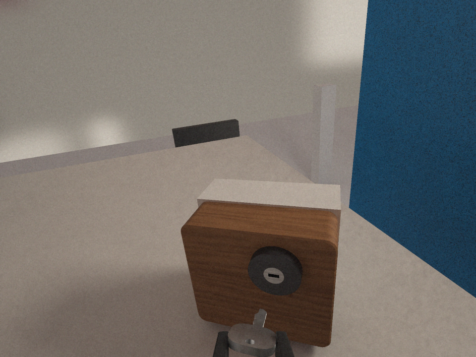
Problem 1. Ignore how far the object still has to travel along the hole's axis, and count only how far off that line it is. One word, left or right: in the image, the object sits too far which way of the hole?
left

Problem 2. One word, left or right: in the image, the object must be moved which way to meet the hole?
right

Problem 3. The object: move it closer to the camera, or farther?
Closer

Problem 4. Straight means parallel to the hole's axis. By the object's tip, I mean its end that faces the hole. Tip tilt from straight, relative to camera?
32° away from the camera.

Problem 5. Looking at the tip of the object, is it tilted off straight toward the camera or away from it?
Away

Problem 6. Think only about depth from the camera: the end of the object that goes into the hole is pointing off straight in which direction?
Away from the camera
